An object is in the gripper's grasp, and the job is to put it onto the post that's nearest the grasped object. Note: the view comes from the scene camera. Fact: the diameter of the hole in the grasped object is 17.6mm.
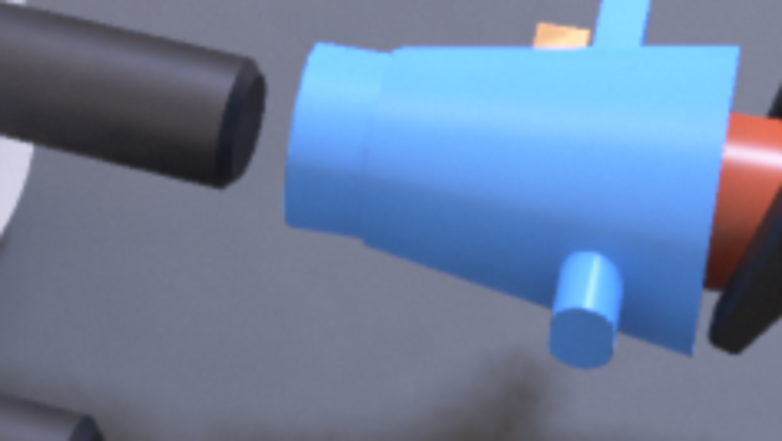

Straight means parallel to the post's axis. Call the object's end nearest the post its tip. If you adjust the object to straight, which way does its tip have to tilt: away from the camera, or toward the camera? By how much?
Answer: Away from the camera, 4 degrees
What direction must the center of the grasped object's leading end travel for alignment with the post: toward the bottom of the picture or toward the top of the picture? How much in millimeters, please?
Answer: Down, 1 mm
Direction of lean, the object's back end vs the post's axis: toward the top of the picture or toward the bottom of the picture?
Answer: Up
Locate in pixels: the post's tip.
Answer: (249, 127)
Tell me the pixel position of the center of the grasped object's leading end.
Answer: (303, 134)
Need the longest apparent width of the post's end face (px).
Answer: 109 px
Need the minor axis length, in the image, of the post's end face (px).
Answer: 24 px
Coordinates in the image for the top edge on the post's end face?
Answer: (261, 73)
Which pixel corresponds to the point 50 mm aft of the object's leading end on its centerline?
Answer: (704, 199)
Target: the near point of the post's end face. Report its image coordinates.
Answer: (237, 124)
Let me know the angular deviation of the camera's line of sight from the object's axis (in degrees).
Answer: 82°
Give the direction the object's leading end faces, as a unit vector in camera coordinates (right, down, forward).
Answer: [-0.98, -0.15, 0.12]
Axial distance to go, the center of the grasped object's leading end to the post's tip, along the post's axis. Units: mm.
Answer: 7 mm
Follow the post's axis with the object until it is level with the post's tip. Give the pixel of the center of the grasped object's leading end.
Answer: (245, 121)
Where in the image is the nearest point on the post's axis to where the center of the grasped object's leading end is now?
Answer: (306, 140)
